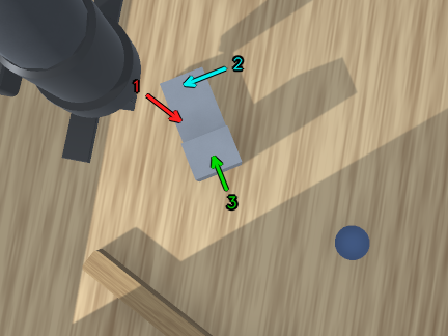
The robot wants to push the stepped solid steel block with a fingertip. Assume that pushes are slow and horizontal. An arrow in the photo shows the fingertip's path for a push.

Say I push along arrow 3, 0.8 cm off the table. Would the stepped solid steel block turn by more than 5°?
No.
